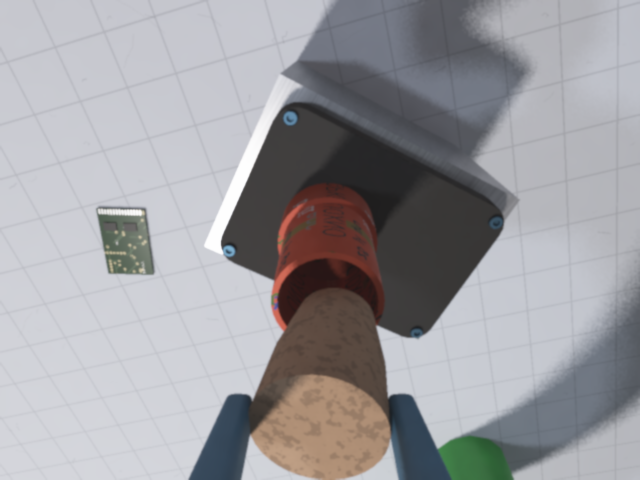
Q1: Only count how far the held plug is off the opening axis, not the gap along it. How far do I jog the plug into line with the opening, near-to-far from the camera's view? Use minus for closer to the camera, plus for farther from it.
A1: -4.2 mm

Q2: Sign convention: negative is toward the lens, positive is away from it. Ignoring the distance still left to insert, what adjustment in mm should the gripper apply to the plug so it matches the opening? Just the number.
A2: -4.2

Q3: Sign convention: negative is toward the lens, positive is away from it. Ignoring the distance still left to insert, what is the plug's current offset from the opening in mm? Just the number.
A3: 4.2

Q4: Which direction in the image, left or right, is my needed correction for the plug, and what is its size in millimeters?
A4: Left, 2.3 mm

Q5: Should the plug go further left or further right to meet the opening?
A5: left

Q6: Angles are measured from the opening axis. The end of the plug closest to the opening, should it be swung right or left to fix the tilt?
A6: It should be swung left.

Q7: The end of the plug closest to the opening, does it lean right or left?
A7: It leans right.
